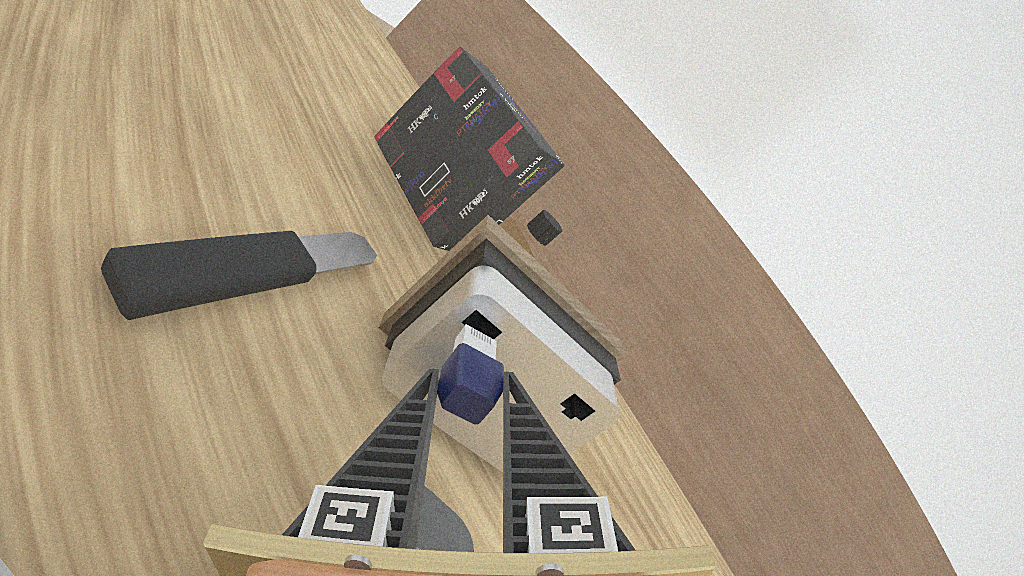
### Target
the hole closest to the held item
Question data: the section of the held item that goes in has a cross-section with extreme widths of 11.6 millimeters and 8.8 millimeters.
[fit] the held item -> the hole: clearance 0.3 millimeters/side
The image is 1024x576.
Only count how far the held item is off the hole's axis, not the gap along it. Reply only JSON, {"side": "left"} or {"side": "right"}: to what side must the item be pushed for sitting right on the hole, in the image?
{"side": "right"}

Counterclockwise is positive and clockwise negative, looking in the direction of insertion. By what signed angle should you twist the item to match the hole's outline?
-12°

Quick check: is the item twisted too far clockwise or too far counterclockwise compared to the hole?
counterclockwise

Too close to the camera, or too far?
Too far.
